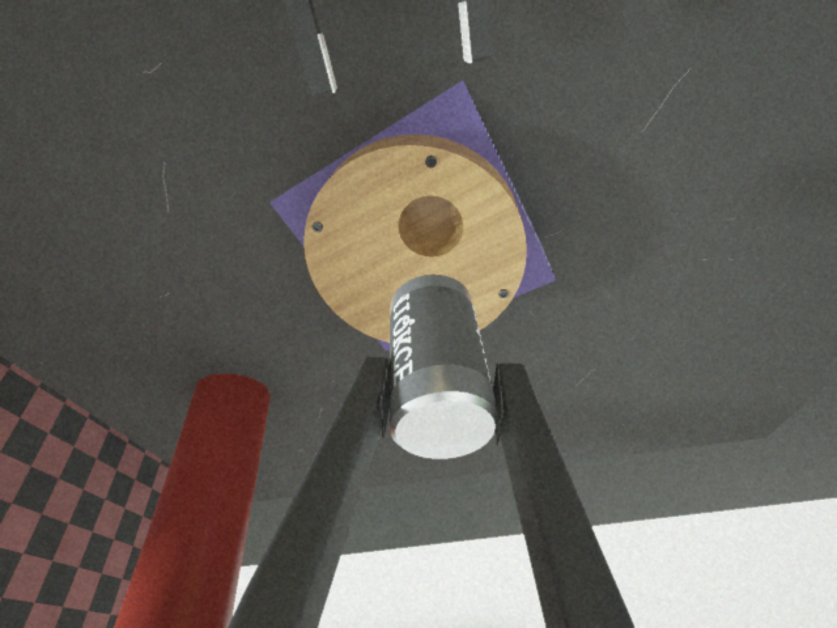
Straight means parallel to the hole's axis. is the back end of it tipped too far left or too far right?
right
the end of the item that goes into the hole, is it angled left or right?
left
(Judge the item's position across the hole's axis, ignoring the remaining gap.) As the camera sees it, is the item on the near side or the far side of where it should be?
the far side
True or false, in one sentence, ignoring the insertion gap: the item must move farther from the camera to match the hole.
False, it must not move farther from the camera.
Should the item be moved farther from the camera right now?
No
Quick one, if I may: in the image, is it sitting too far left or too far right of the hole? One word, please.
right
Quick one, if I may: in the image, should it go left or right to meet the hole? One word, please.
left
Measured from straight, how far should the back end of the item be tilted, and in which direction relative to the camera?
5°, toward the camera
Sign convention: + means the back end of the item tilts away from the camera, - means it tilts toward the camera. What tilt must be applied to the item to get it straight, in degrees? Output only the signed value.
-5
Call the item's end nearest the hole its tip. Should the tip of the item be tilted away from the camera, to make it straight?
Yes
